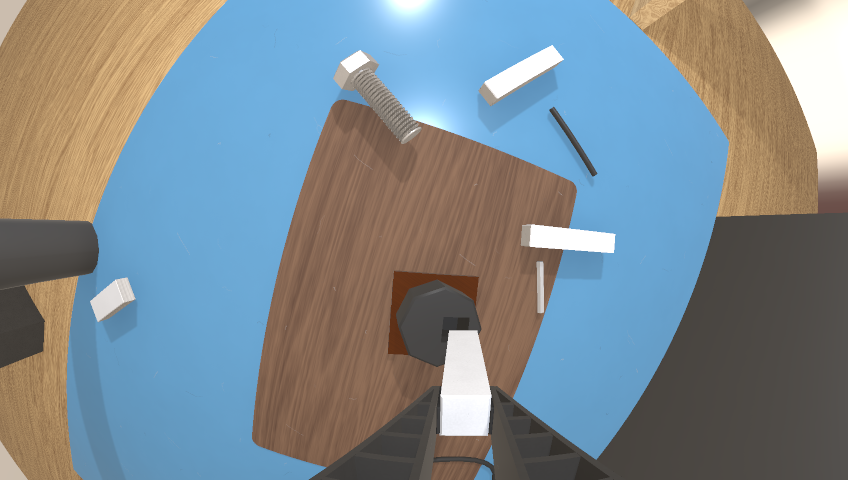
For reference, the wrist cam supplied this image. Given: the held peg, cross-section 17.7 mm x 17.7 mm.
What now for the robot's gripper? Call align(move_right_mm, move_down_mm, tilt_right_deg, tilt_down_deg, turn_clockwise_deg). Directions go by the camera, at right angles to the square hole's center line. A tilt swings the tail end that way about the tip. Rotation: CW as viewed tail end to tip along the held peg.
align(-0.6, -3.2, 14, 3, 5)
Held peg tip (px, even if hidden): (462, 343)
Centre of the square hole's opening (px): (455, 330)
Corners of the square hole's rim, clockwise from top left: (443, 316), (469, 317), (466, 342), (440, 342)
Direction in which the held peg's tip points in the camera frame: [0.11, 0.04, 0.99]
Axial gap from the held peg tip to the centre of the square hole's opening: 18.0 mm
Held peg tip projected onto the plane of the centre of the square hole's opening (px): (456, 334)
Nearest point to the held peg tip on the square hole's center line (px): (461, 338)
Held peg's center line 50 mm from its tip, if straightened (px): (488, 377)
